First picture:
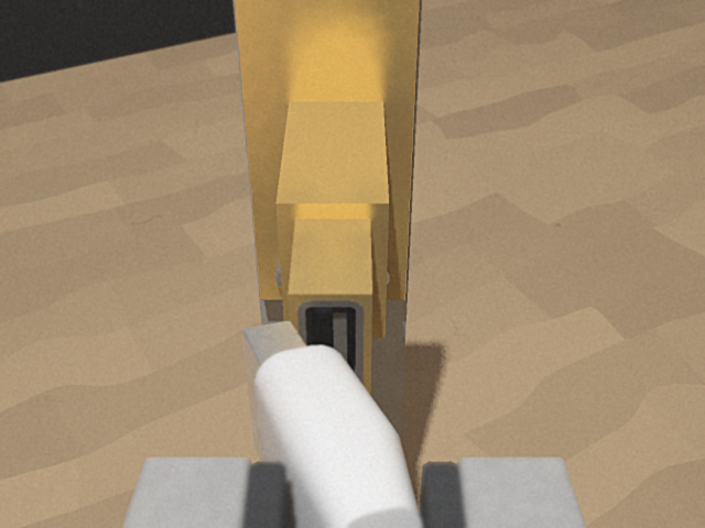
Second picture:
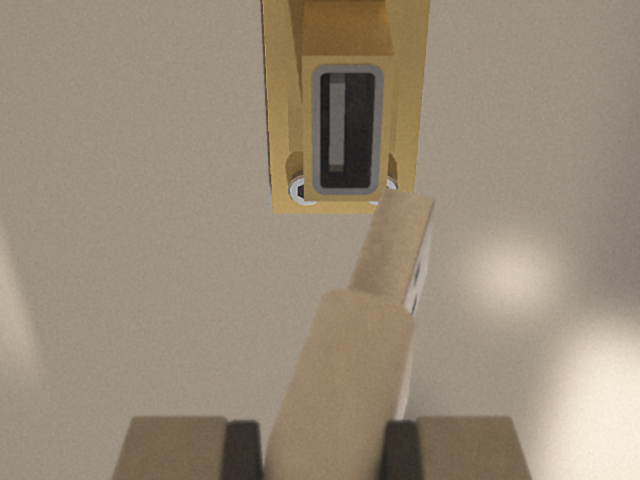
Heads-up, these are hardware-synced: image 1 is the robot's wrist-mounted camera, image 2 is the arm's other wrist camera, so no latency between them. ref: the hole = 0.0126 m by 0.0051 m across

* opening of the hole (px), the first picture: [331, 352]
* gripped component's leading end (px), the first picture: [271, 383]
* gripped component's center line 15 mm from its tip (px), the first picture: [315, 469]
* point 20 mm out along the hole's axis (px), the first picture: [326, 515]
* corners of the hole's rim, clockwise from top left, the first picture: [304, 306], [356, 306], [355, 395], [308, 395]
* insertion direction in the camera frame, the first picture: [0.00, -0.61, 0.79]
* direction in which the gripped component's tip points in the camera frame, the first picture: [-0.31, -0.32, 0.90]
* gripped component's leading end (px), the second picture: [406, 232]
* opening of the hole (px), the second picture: [346, 133]
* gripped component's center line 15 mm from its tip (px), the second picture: [359, 380]
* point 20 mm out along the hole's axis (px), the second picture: [353, 267]
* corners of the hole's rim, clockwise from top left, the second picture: [319, 72], [375, 72], [370, 188], [319, 188]
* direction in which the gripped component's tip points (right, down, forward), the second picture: [0.31, -0.79, 0.53]
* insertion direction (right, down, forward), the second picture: [0.00, -0.61, 0.79]
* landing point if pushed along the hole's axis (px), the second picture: [398, 176]
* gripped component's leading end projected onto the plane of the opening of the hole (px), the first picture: [278, 317]
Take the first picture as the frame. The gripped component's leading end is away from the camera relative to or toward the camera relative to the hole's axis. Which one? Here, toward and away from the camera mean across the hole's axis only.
toward
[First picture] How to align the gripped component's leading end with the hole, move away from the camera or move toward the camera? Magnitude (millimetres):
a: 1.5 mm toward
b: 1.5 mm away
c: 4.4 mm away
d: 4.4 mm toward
c
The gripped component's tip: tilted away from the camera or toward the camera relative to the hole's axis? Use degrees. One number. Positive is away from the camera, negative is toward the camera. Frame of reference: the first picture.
20
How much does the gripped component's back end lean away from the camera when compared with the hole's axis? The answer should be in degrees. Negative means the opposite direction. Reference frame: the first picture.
-20
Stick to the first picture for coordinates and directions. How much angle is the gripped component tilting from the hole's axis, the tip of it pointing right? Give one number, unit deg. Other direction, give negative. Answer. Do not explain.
-16
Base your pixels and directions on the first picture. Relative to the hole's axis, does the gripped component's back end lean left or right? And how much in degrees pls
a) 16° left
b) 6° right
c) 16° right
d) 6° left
c
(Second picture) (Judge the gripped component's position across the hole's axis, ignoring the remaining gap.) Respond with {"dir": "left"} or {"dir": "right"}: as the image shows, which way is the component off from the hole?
{"dir": "right"}
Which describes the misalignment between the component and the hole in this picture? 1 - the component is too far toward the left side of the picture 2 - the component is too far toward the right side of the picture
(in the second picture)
2
